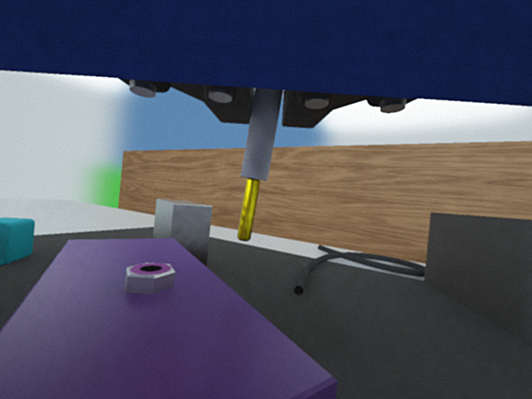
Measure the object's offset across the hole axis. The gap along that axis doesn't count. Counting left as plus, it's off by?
-22.2 mm
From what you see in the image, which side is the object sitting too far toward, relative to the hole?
The right
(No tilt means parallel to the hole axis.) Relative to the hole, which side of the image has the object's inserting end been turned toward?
Left
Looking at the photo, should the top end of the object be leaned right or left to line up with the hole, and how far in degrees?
Left, 3.7°
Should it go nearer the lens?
Yes
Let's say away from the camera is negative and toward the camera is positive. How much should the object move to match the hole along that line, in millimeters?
+8.6 mm
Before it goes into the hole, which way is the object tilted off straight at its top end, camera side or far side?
Camera side
